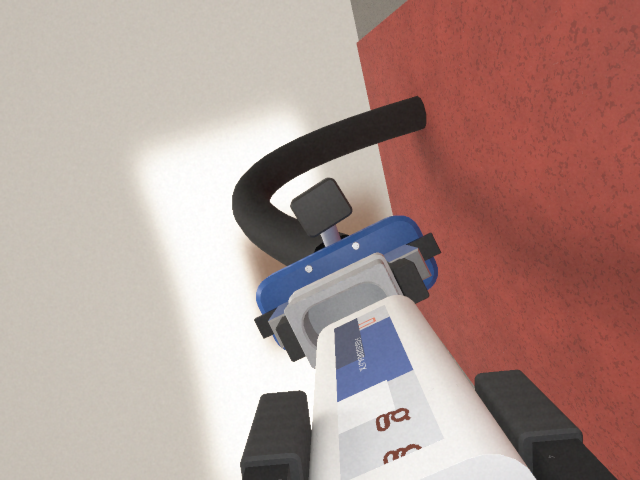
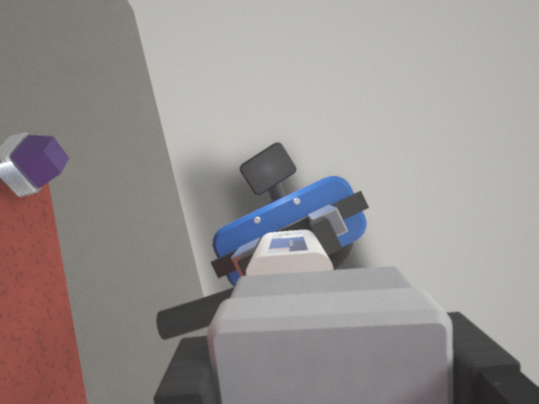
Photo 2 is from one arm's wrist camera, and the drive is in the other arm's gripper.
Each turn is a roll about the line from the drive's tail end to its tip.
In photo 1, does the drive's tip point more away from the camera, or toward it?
away

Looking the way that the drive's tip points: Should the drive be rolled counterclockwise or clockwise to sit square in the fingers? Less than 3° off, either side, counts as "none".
clockwise
